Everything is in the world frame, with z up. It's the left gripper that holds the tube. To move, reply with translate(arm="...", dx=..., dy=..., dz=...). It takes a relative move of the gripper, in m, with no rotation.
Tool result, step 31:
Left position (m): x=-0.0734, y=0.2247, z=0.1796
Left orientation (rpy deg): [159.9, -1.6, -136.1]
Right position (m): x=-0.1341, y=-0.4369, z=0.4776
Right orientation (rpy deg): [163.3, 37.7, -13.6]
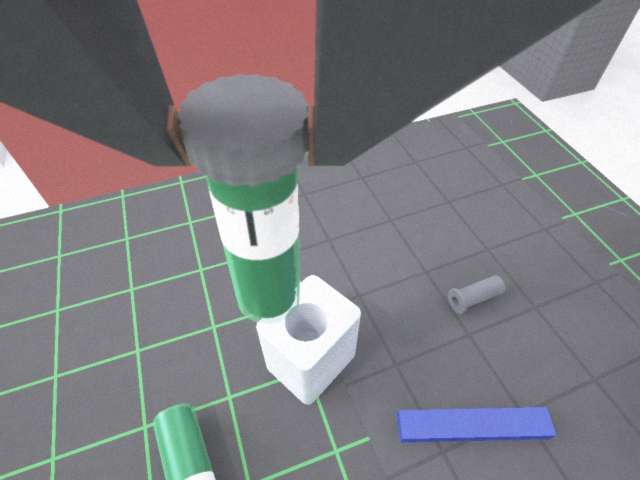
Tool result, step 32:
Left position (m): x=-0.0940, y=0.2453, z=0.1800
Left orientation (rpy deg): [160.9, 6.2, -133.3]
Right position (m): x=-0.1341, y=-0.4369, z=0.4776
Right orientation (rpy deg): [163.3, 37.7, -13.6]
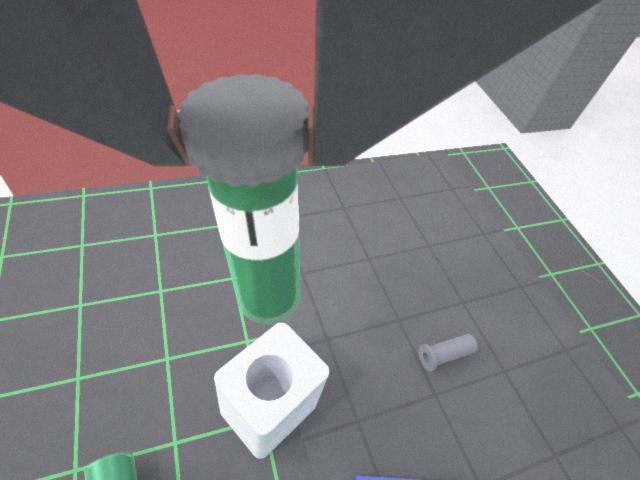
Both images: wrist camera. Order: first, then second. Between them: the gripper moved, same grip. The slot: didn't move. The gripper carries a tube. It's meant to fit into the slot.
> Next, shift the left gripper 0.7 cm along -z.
translate(arm="left", dx=0.0000, dy=0.0000, dz=-0.0070)
